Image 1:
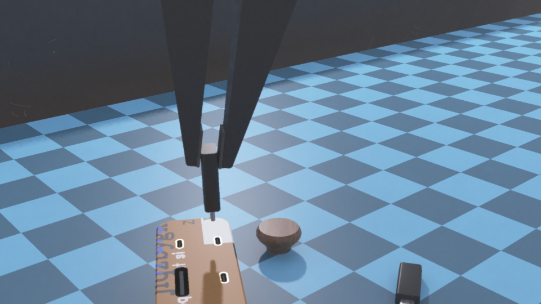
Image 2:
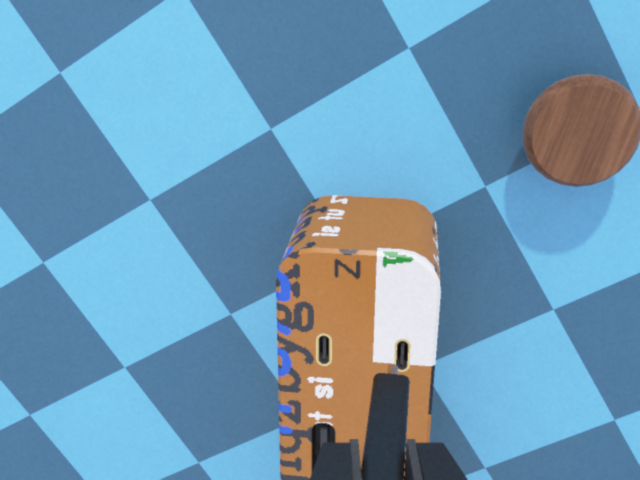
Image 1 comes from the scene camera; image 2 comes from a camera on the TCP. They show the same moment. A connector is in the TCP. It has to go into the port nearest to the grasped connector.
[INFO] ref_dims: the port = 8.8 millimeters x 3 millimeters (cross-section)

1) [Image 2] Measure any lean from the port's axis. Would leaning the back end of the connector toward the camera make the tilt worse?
No
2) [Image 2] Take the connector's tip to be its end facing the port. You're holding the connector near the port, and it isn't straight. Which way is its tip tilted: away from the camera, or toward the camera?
toward
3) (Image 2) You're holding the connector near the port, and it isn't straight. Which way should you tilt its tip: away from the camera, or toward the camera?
away
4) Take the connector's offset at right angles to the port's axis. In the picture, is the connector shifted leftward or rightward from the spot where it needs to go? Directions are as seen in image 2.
It's shifted leftward.
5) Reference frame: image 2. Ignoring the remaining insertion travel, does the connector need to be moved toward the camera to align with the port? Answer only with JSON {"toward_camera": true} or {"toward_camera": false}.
{"toward_camera": false}
